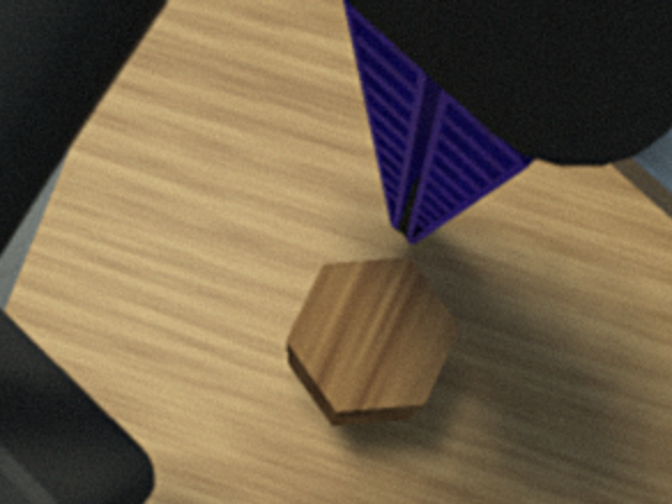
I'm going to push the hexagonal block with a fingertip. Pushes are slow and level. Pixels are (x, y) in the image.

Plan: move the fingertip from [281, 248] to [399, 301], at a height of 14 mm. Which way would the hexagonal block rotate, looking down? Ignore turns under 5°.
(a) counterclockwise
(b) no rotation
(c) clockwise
c
